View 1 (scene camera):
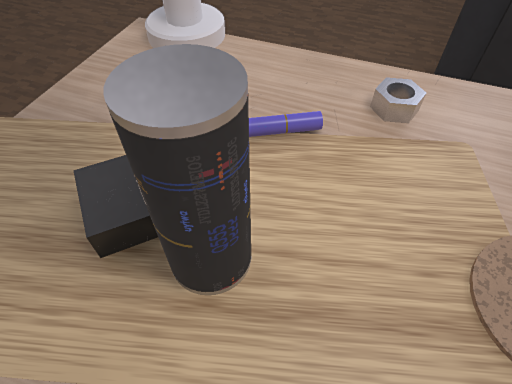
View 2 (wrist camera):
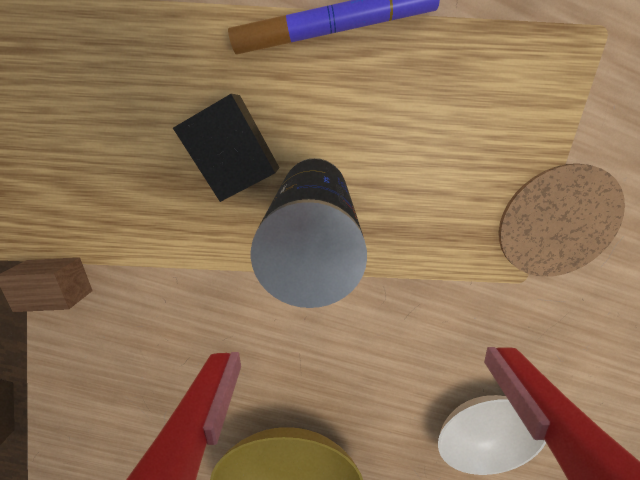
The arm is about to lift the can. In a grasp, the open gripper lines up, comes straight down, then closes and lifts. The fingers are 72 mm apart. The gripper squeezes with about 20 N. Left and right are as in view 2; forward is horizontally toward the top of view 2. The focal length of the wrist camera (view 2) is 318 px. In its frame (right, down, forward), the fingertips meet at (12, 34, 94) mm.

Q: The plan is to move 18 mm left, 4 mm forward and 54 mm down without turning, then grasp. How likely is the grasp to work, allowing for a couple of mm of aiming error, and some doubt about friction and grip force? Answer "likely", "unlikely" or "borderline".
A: unlikely

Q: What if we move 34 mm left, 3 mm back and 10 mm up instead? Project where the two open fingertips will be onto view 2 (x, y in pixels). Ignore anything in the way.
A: (108, 393) and (374, 388)

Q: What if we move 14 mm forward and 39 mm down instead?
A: (260, 259) and (444, 254)
